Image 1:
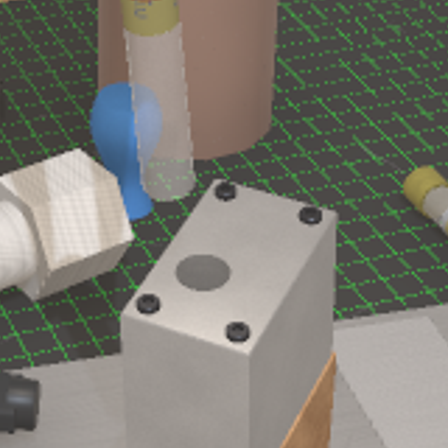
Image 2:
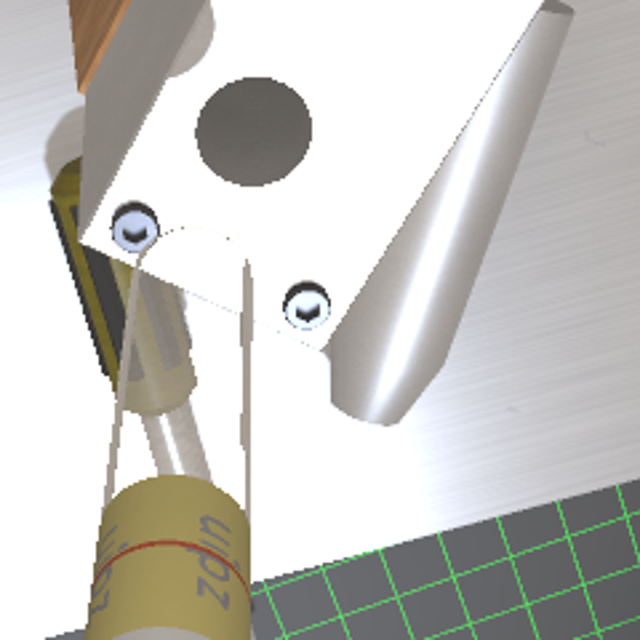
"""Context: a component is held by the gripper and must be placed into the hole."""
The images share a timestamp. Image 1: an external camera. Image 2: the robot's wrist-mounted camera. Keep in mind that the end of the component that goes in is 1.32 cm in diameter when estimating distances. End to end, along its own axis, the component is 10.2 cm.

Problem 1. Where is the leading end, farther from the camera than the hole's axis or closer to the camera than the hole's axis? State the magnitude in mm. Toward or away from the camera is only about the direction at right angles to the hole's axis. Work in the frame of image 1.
Closer, 3.8 mm
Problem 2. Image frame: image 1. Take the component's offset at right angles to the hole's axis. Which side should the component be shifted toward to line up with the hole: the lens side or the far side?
the far side
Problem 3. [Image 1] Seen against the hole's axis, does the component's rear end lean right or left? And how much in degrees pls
Left, 3 deg
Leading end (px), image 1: [168, 186]
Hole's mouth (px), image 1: [203, 272]
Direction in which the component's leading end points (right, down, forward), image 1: [0.13, 0.83, 0.54]
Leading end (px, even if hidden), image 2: [192, 277]
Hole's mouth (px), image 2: [253, 132]
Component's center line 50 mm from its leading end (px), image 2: [174, 536]
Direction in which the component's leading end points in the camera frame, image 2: [0.08, -0.54, 0.84]
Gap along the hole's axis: 32.1 mm
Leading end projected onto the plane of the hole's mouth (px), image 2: [185, 160]
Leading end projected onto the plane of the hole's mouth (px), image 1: [171, 282]
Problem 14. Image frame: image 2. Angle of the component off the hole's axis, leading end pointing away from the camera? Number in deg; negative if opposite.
1
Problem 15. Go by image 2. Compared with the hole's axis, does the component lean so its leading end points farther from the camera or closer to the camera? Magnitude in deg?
Farther, 1 deg
